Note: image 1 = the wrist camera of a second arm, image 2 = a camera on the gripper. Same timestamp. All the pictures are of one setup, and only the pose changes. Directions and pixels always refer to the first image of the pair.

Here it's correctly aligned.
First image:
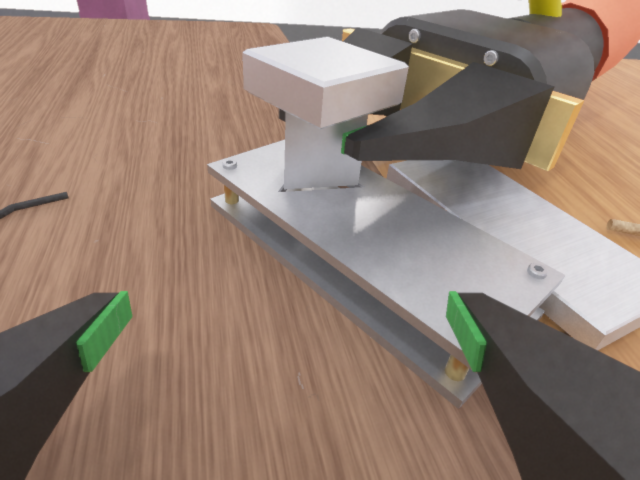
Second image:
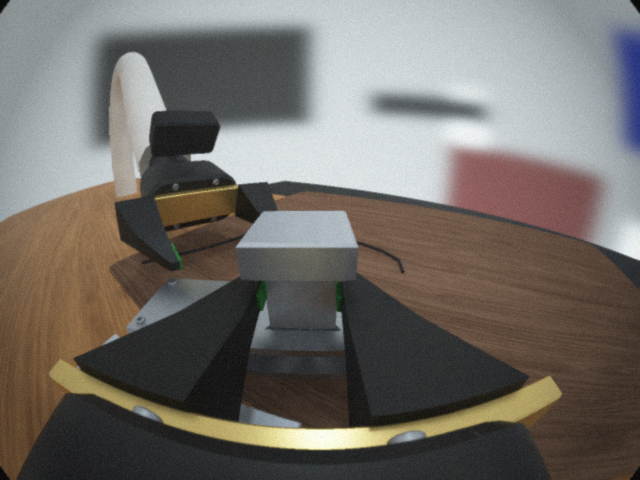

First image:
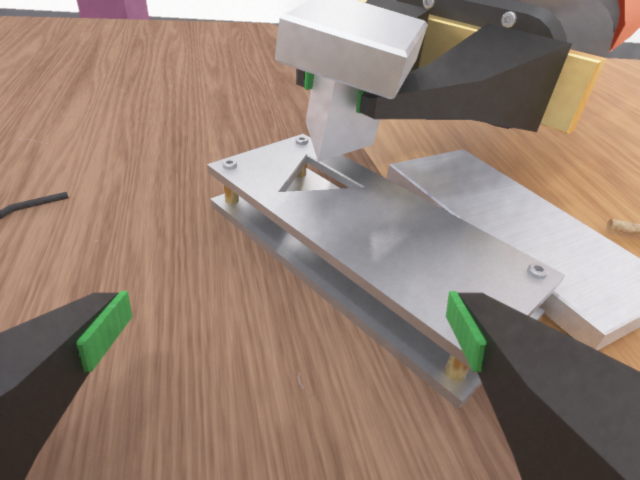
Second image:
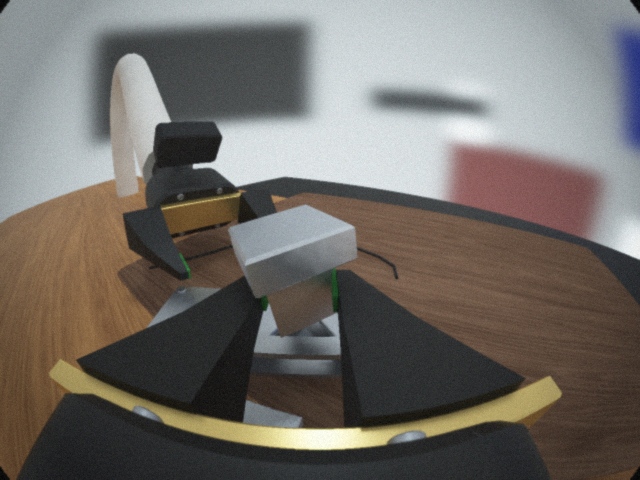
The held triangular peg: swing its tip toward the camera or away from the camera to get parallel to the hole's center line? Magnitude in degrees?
5° toward

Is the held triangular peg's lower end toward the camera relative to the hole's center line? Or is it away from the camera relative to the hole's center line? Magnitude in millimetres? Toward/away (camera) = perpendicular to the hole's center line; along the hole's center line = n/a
4.9 mm away
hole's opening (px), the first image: [316, 176]
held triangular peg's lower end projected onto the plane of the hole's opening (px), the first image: [329, 170]

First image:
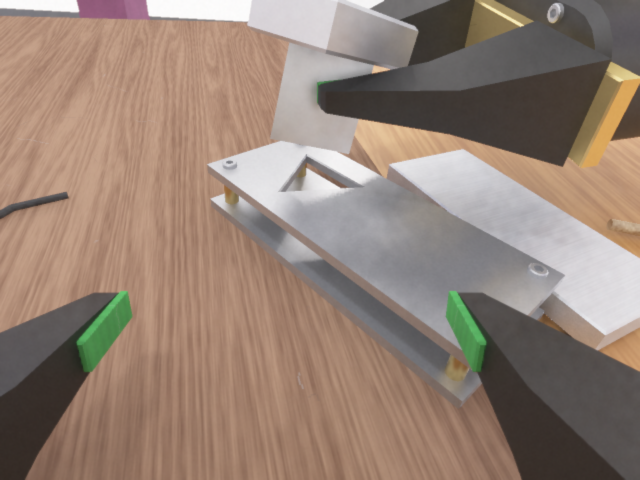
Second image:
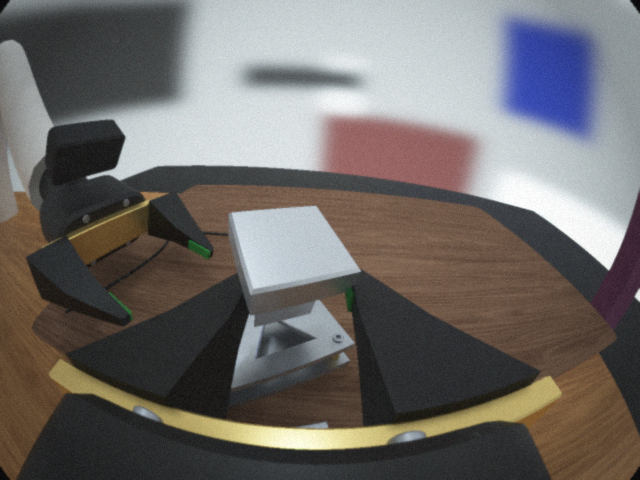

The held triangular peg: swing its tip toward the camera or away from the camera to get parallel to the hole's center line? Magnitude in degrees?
13° away

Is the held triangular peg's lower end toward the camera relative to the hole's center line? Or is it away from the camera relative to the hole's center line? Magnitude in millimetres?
1.9 mm toward
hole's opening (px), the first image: [316, 176]
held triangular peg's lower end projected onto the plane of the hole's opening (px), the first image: [303, 178]

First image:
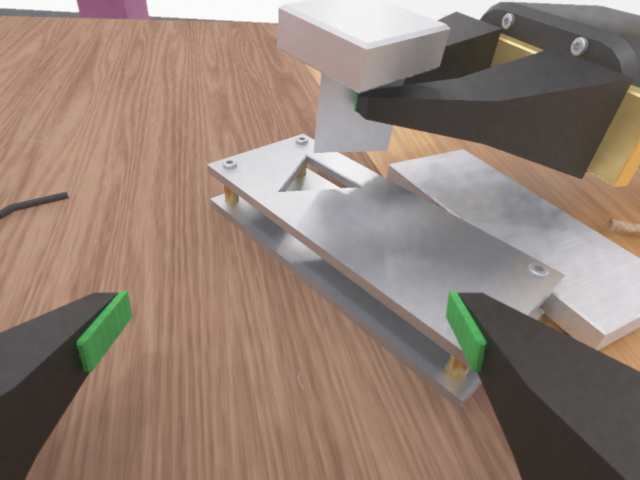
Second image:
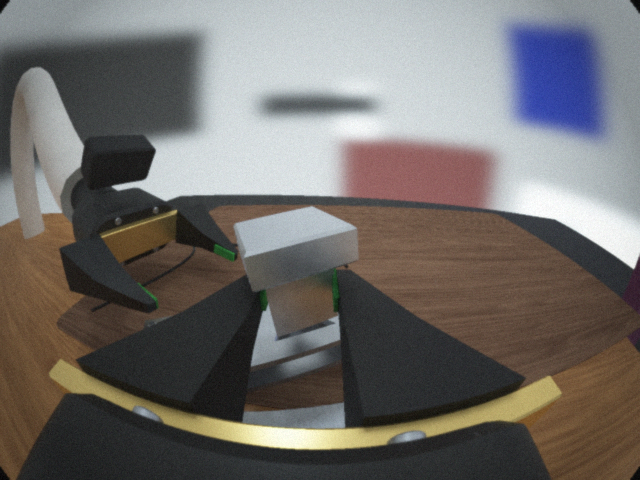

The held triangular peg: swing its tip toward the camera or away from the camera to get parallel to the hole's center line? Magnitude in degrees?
5° toward

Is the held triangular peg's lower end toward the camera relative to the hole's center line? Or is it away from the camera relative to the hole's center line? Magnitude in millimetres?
5.9 mm away
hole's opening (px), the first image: [316, 176]
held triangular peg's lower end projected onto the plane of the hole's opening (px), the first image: [342, 170]
